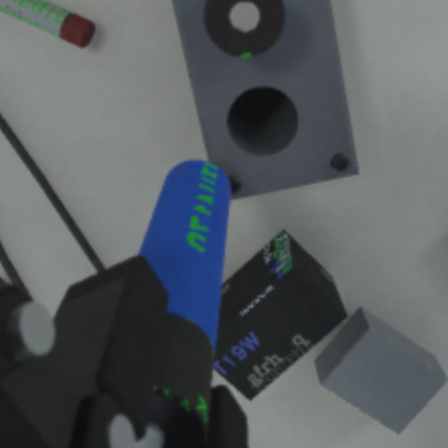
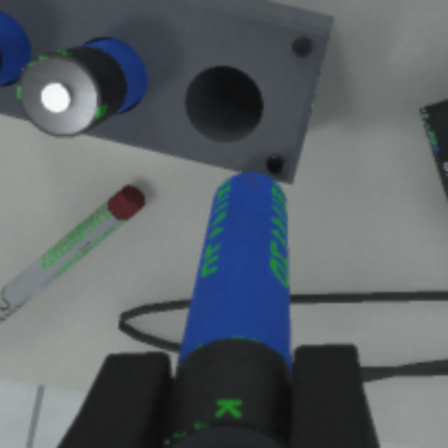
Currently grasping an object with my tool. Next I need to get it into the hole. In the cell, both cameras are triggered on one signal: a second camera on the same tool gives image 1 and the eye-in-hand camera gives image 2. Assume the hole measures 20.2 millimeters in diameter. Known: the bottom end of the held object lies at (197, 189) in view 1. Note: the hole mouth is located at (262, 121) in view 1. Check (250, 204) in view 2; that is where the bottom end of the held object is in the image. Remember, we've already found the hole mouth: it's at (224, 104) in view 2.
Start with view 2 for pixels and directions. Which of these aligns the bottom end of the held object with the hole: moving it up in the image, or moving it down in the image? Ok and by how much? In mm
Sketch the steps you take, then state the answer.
Tip at (250, 204), hole at (224, 104)
Gap along the axis ≈ 7.7 mm
Pushed straight in, it lands at (255, 191)
Its miss has a component of 86.5 px down in the image
Scale that way ≈ 3.67 px/mm
Offset = 86.5 / 3.67 = 23.6 mm
=> up, 23.6 mm

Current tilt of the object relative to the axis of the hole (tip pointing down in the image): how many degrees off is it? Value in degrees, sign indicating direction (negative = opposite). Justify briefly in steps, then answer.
Tip at (250, 204)
50 mm back along its center line: (234, 374)
If it were straight, that would be at (191, 341)
The difference has a component of 35.2 px down in the image
At about 5.49 px/mm, that's 35.2 / 5.49 = 6.4 mm
Its back end leans asin(6.4 / 50) = 7° that way, so its tip points up in the image
=> -7

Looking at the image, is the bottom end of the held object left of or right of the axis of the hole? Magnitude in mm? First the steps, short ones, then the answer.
Tip at (250, 204), hole at (224, 104)
Gap along the axis ≈ 7.7 mm
Pushed straight in, it lands at (255, 191)
Its miss has a component of 28.3 px right
Scale that way ≈ 3.82 px/mm
Offset = 28.3 / 3.82 = 7.4 mm
=> right, 7.4 mm
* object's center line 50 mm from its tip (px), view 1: (162, 344)
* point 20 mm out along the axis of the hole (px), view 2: (202, 126)
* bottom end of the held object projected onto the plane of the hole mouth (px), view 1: (199, 178)

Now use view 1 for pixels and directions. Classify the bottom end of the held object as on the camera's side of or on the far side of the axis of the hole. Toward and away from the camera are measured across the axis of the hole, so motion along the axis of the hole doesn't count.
far side

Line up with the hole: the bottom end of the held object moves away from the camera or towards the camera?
towards
